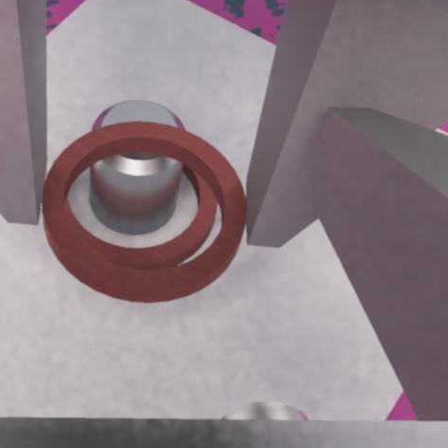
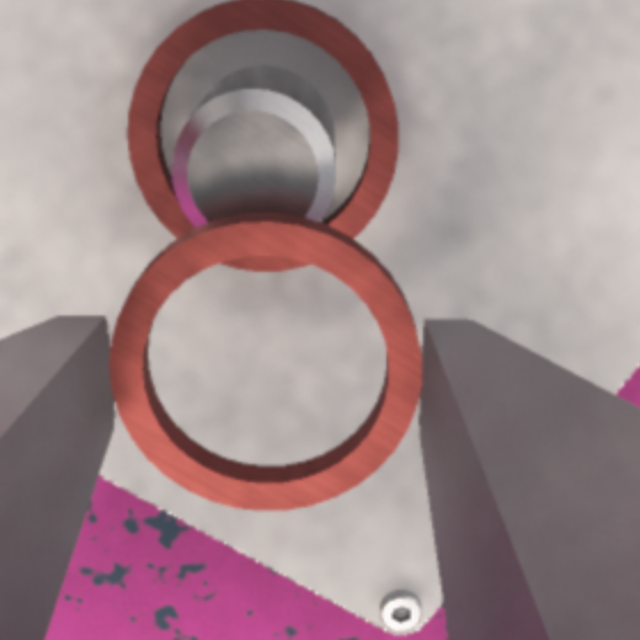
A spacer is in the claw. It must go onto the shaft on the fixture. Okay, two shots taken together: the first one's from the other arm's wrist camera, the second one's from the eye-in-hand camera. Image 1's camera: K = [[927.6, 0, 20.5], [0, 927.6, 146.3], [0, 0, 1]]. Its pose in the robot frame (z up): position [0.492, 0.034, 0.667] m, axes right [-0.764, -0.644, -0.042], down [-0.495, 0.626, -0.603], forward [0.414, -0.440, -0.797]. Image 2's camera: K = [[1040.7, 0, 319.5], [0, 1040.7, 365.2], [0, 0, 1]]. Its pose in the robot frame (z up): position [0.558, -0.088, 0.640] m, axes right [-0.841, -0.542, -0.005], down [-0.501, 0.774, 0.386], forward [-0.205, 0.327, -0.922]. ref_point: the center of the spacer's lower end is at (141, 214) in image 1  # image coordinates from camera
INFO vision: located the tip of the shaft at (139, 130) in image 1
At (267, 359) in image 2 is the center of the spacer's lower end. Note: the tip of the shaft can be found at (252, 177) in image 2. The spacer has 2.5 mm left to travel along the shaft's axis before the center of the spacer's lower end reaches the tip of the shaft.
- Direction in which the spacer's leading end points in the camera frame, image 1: [0.04, 0.61, 0.79]
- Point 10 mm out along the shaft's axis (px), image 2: (246, 198)
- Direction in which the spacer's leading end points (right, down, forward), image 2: [0.00, -0.38, 0.93]
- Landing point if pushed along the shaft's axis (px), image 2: (268, 351)
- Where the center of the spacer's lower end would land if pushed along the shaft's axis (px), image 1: (141, 222)

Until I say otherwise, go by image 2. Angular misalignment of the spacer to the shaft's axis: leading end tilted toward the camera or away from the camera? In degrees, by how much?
Away, 1 degree

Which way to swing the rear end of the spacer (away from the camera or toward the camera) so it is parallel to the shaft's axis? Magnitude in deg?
Away, 1 degree

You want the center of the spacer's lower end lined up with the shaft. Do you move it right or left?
Left

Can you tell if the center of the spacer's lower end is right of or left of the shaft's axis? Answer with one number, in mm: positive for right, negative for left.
5.6

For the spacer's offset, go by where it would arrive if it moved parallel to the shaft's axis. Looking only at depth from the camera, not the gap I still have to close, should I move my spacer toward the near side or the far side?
Toward the near side.

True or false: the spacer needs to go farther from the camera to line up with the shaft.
False
